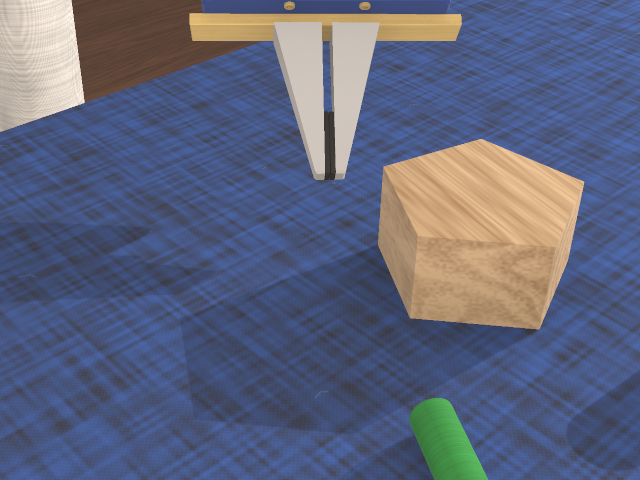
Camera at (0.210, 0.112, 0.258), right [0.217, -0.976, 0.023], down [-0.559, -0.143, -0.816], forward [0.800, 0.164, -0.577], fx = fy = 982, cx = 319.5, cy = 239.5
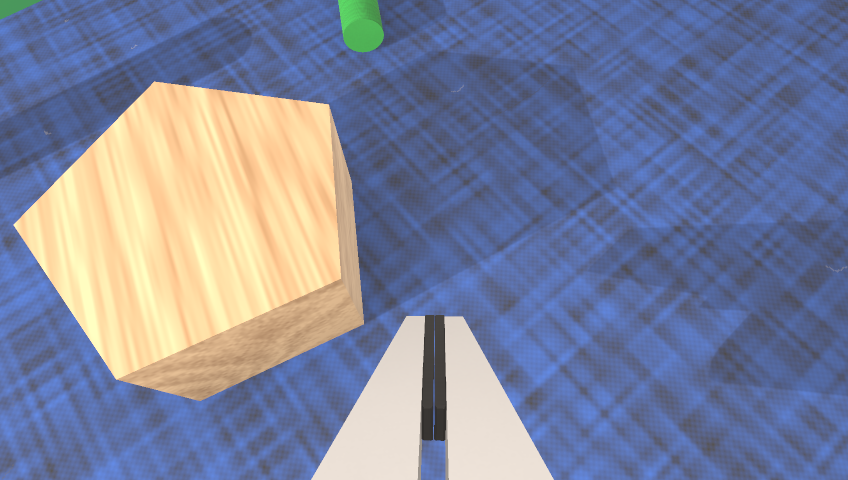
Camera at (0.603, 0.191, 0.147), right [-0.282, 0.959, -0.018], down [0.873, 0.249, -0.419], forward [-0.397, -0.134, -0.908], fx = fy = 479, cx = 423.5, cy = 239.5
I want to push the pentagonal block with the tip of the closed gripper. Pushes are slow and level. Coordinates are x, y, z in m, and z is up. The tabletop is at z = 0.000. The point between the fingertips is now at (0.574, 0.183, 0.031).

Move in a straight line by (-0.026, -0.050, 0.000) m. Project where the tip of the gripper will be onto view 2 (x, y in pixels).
(289, 195)

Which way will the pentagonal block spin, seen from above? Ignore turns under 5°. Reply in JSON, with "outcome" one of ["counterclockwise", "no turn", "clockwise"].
{"outcome": "counterclockwise"}
